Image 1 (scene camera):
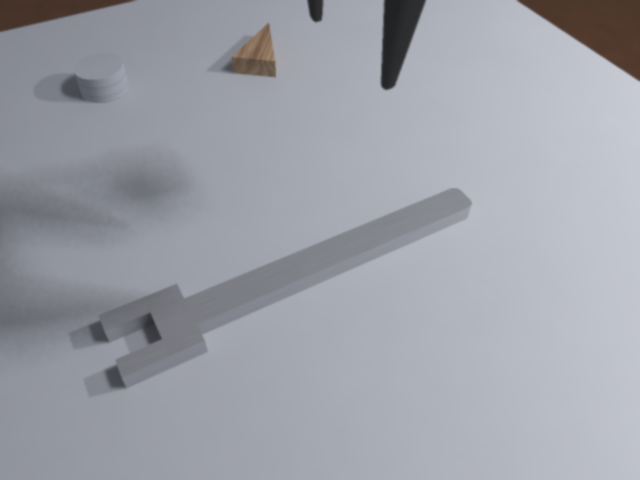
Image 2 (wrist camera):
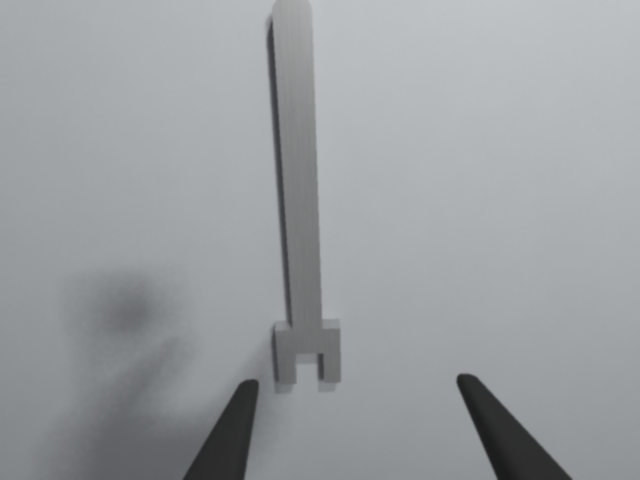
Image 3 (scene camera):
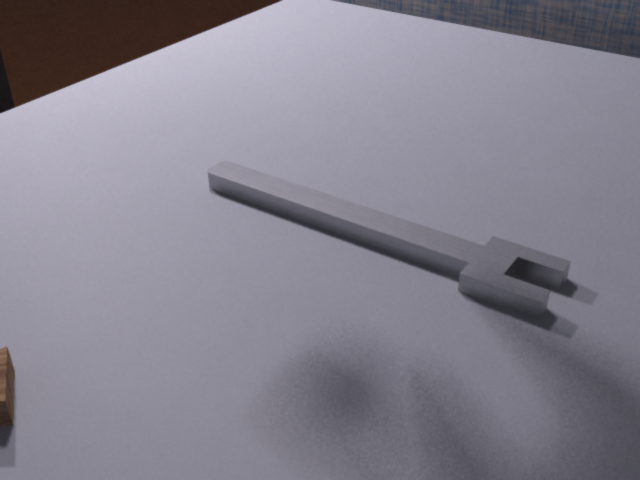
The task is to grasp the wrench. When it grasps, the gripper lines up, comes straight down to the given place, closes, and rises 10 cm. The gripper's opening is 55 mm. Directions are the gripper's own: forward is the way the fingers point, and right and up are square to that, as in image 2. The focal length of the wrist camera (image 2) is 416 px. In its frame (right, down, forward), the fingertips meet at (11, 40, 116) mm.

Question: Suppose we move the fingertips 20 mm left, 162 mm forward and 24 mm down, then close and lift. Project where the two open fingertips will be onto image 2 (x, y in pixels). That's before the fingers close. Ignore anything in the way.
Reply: (261, 241) and (345, 239)

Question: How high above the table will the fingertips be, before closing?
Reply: 8 mm

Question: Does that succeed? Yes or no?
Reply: Yes
